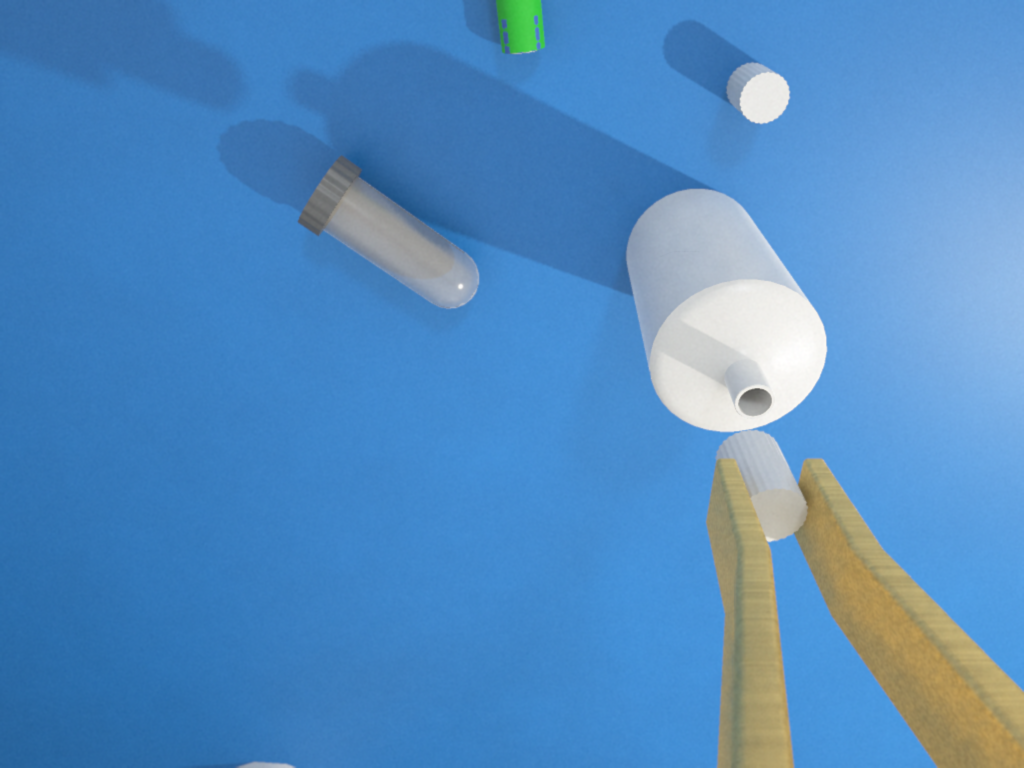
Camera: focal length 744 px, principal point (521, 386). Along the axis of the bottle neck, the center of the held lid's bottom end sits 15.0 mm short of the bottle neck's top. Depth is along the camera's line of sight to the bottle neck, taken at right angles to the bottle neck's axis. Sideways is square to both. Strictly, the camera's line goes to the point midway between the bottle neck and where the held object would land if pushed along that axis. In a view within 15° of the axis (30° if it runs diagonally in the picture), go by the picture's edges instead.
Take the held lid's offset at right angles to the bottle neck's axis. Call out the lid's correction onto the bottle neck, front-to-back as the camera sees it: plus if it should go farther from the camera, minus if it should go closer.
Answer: -3.6 mm
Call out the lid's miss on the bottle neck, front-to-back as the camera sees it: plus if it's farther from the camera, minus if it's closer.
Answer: +3.6 mm
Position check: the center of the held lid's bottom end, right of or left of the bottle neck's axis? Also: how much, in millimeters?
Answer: left, 6.6 mm
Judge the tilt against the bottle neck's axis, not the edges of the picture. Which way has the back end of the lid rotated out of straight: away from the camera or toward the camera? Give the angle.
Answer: Away from the camera, 2°
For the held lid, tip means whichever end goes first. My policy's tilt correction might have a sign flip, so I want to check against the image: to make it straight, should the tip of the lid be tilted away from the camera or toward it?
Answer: The tip should be tilted away from the camera.
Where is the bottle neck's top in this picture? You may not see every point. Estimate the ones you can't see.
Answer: (755, 402)
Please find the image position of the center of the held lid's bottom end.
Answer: (747, 455)
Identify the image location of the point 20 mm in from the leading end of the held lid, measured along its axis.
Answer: (770, 509)
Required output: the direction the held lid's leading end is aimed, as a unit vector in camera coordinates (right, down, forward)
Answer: [0.00, -0.52, 0.85]
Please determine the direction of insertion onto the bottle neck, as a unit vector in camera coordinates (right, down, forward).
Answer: [0.04, -0.51, 0.86]
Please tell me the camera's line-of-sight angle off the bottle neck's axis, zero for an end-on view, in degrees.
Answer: 35°
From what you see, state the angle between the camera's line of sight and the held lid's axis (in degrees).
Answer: 40°
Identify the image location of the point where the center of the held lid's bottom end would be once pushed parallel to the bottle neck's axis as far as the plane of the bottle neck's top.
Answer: (734, 421)
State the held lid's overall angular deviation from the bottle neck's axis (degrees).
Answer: 2°
